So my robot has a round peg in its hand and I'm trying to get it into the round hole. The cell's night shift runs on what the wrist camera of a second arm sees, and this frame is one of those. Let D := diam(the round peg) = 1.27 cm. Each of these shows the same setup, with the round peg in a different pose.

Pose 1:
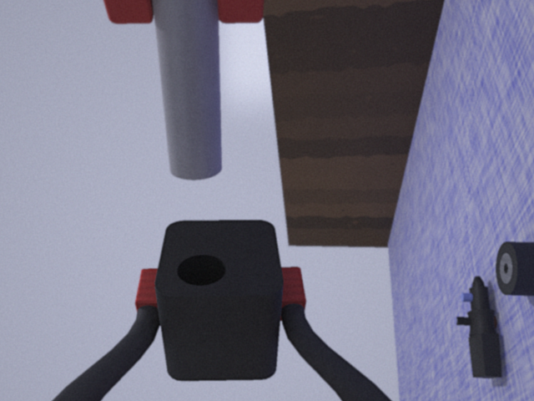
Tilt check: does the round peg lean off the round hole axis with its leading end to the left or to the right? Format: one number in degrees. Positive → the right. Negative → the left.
0
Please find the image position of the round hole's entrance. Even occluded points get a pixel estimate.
(201, 269)

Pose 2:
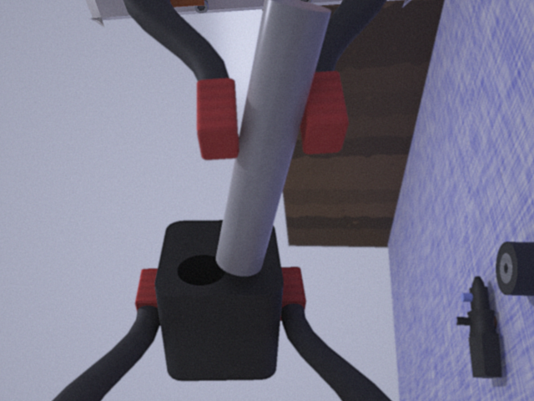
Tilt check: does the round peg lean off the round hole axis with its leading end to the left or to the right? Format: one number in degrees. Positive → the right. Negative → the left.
-10
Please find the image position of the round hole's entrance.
(201, 269)

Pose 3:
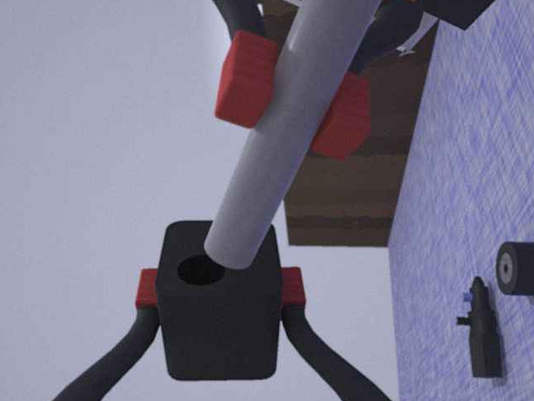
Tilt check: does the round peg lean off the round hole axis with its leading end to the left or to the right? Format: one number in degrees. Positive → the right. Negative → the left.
-21
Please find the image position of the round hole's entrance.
(201, 269)

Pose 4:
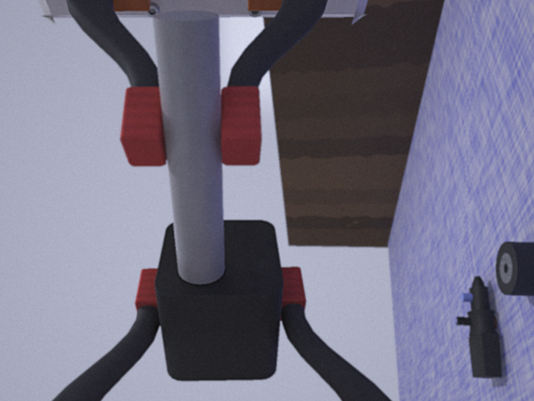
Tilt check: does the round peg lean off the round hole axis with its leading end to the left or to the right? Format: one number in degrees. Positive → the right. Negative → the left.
0
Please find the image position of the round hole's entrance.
(201, 269)

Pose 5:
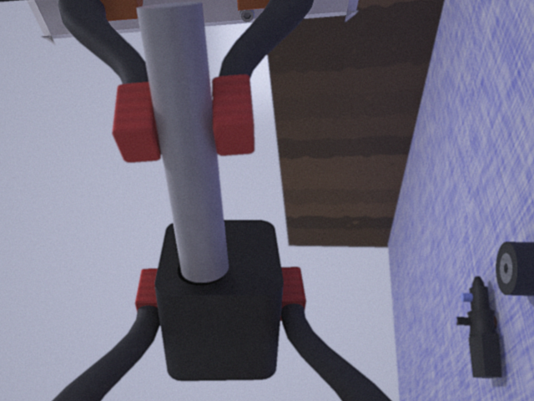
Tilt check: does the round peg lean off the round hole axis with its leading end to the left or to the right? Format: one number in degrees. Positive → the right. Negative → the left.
+4
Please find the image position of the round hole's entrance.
(201, 269)

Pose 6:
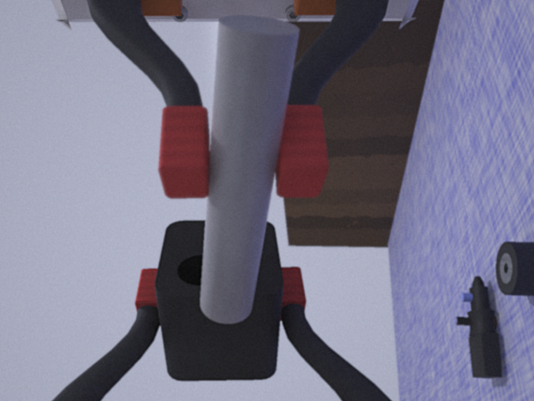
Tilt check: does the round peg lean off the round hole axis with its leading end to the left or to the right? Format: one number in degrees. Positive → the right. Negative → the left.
-5
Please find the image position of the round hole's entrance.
(201, 269)

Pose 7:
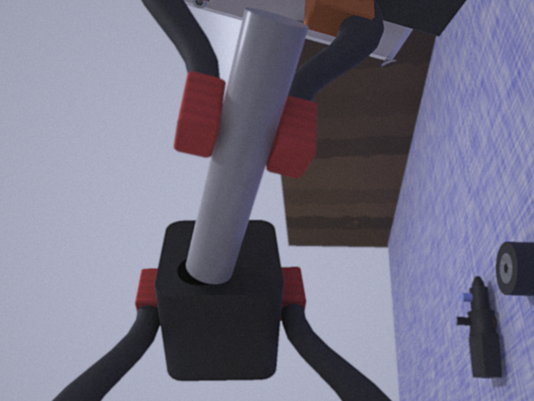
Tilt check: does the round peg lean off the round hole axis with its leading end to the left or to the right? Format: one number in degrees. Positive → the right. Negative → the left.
-14
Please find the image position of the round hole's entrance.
(201, 269)
